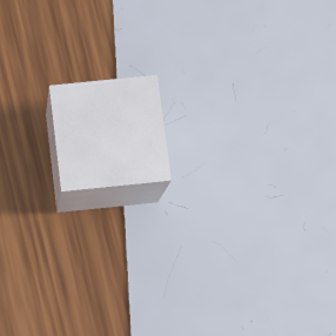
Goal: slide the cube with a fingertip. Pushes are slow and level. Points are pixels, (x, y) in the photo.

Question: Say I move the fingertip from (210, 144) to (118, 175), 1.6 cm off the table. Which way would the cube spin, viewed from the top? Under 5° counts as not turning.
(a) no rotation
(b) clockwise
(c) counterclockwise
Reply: b
